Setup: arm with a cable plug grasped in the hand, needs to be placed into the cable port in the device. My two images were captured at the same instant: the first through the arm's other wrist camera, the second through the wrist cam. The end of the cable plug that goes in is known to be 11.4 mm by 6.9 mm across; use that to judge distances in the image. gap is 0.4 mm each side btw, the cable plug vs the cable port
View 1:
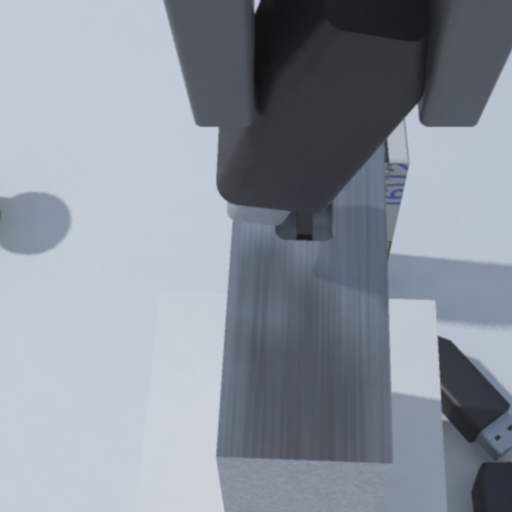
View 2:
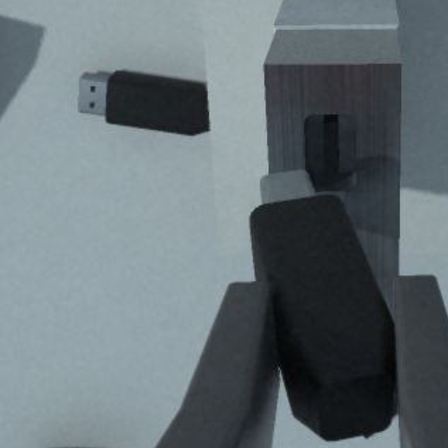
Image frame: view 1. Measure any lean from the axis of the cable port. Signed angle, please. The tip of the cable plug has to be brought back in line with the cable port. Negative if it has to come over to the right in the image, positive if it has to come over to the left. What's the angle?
-14°
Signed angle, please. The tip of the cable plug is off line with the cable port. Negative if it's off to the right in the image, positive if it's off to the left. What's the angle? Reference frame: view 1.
14°
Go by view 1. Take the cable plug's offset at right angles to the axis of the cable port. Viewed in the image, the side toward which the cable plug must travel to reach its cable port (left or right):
Right
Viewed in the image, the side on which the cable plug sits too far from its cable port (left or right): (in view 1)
Left
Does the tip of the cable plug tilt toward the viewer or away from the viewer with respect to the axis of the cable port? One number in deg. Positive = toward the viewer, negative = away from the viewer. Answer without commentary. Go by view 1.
-13
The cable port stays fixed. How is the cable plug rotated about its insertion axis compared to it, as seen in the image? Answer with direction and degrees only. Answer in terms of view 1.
counterclockwise 2 degrees
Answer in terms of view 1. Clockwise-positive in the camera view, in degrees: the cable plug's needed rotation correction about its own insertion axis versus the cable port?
2°
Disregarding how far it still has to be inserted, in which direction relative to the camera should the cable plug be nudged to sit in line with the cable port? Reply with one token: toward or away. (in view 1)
away
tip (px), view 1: (256, 178)
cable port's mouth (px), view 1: (305, 201)
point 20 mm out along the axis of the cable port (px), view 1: (312, 100)
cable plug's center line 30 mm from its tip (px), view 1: (332, 54)
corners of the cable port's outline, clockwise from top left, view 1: (277, 163), (335, 164), (334, 241), (274, 239)
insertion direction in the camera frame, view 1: [0.00, 0.49, 0.87]
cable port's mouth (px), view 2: (330, 153)
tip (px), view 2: (285, 205)
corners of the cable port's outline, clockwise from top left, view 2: (303, 114), (355, 114), (356, 191), (305, 191)
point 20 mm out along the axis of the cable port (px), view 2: (326, 202)
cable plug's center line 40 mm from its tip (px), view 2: (353, 400)
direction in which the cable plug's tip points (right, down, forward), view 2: [-0.25, -0.60, 0.76]
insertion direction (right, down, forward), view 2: [0.00, -0.43, 0.90]
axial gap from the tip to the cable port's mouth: 10.4 mm
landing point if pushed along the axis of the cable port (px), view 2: (290, 179)
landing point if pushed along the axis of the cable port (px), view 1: (257, 226)
